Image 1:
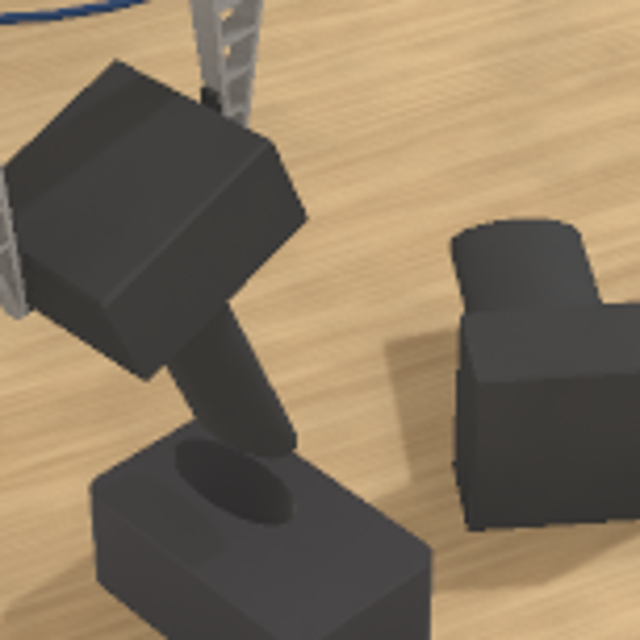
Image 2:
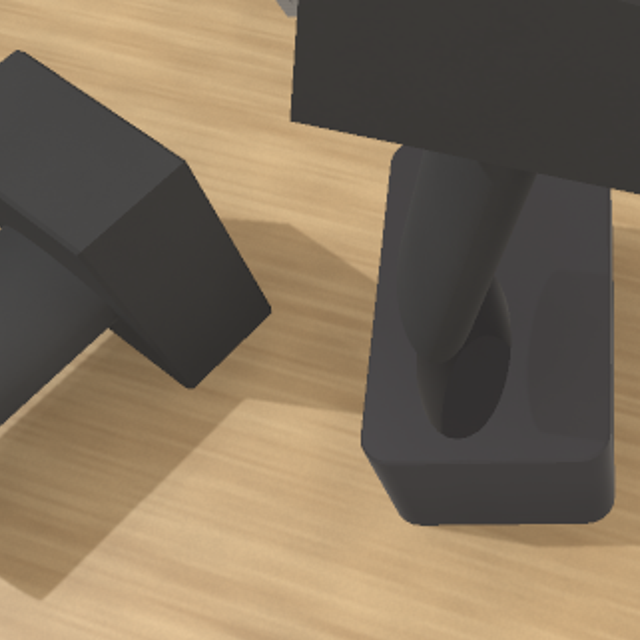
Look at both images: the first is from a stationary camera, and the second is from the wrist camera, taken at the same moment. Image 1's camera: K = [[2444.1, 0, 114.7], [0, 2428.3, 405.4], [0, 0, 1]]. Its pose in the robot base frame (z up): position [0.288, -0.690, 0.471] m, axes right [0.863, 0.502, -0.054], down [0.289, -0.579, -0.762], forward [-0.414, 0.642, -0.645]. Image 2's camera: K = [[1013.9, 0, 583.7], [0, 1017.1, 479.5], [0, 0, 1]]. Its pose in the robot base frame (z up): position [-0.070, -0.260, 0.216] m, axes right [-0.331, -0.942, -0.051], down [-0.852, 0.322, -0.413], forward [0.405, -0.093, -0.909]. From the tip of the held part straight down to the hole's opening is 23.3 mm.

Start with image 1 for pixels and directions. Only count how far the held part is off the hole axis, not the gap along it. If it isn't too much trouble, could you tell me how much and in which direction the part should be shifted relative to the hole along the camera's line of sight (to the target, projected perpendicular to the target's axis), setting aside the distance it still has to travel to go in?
1 mm away from the camera
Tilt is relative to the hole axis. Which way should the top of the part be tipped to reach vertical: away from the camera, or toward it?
away
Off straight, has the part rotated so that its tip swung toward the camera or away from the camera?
Away from the camera
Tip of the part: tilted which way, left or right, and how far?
17° to the right
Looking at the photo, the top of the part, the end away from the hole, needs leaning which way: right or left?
right
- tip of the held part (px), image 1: (241, 418)
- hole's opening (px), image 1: (233, 481)
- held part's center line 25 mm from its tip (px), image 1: (210, 362)
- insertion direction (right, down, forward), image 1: [0.05, 0.76, 0.64]
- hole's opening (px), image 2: (463, 347)
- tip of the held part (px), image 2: (440, 271)
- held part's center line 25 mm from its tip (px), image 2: (465, 194)
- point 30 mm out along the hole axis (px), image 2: (438, 261)
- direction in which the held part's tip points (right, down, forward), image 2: [-0.30, 0.35, 0.89]
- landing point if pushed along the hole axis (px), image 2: (459, 336)
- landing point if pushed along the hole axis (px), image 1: (243, 484)
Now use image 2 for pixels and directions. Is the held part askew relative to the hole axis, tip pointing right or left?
left
